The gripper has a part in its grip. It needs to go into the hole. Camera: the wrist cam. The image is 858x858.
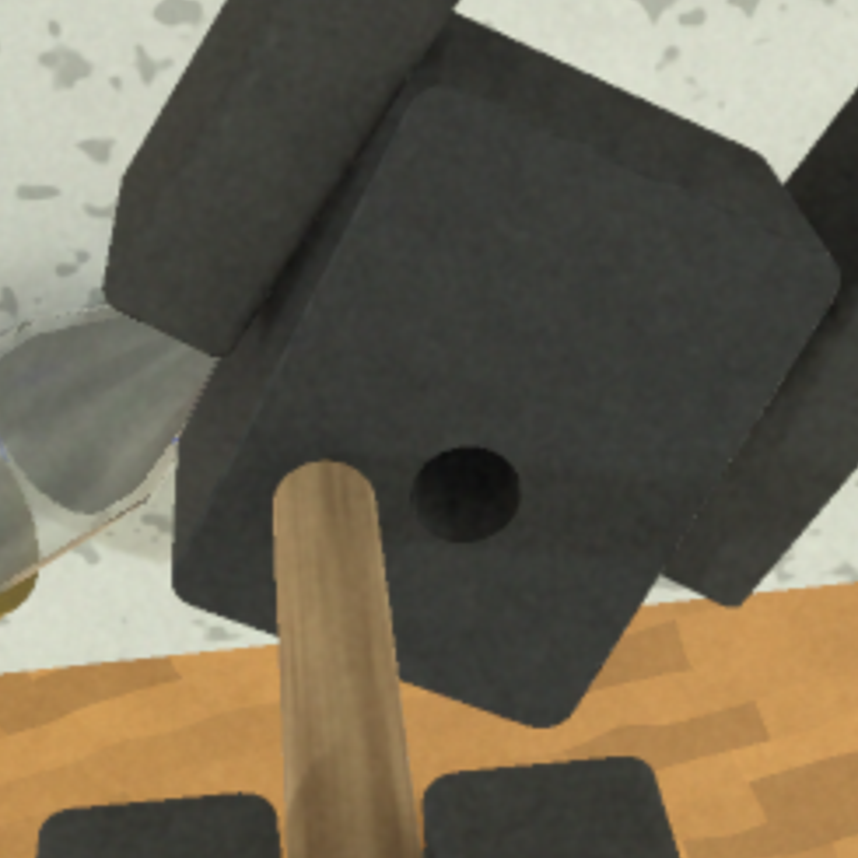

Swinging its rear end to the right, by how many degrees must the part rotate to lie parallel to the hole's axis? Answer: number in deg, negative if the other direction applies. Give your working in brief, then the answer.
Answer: Tip at [324, 501]
20 mm back along its center line: [342, 715]
If it were straight, that would be at [342, 715]
The difference has a component of 0.0 px to the right
At about 21.03 px/mm, that's 0.0 / 21.03 = 0.0 mm
Its rear end leans asin(0.0 / 20) = 0° that way
So: 0

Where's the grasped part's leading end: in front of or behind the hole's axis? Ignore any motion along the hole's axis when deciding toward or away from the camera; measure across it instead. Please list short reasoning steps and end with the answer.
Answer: Tip at [324, 501], hole at [466, 495]
Gap along the axis ≈ 0.9 mm
Pushed straight in, it lands at [323, 493]
Its miss has a component of 23.1 px toward the viewer
Scale that way ≈ 15.07 px/mm
Offset = 23.1 / 15.07 = 1.5 mm
So: In front

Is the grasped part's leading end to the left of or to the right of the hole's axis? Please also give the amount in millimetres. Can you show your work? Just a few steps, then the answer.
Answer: Tip at [324, 501], hole at [466, 495]
Gap along the axis ≈ 0.9 mm
Pushed straight in, it lands at [323, 493]
Its miss has a component of 140.9 px to the left
Scale that way ≈ 17.5 px/mm
Offset = 140.9 / 17.5 = 8.1 mm
So: Left, 8.1 mm

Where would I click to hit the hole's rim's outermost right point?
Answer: [521, 487]

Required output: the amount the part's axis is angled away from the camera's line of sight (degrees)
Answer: 31°

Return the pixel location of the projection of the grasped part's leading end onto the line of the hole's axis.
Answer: [467, 503]
